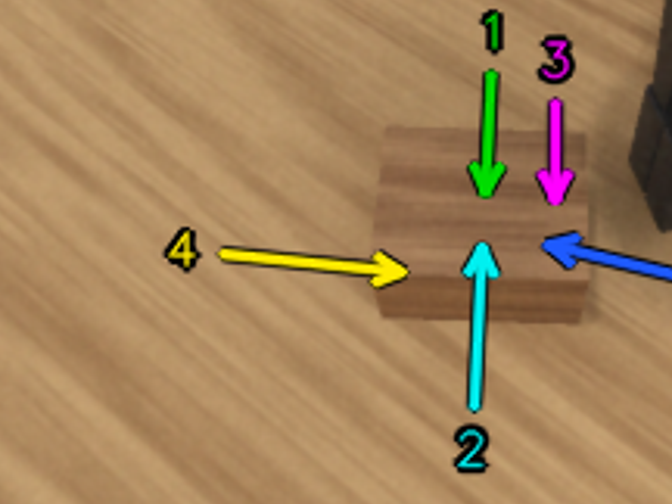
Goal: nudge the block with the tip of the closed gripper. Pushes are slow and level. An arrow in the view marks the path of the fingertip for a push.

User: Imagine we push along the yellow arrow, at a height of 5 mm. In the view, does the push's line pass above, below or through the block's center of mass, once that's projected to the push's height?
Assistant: Below it

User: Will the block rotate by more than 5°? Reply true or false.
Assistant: true
